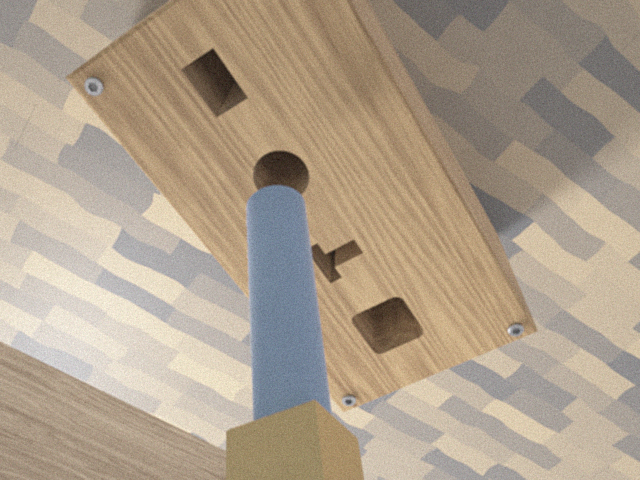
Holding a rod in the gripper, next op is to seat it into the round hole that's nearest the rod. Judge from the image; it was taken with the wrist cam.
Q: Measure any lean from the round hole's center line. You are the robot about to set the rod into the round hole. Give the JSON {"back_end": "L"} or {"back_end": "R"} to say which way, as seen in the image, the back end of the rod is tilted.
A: {"back_end": "R"}

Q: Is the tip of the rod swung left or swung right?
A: It's swung left.

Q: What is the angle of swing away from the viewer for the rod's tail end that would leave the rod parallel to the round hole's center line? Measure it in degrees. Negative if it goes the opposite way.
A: -14

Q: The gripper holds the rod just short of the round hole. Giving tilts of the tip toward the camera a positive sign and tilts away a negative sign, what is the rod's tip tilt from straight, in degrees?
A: +14°

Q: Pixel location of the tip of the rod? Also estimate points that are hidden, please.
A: [275, 202]

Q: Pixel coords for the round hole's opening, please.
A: [281, 176]

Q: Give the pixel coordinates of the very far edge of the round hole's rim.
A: [276, 201]

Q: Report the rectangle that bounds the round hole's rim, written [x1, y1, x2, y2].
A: [252, 150, 309, 201]

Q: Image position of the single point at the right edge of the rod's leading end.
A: [296, 204]

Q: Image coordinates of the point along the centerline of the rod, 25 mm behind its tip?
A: [281, 279]

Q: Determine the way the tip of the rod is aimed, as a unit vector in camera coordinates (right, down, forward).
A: [-0.10, -0.72, 0.69]

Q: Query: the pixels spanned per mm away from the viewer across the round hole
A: 3.4

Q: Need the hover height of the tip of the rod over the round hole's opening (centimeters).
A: 1.5

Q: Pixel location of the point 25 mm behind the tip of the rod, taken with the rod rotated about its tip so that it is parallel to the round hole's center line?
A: [264, 256]

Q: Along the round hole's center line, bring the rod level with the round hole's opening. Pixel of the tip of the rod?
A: [281, 176]
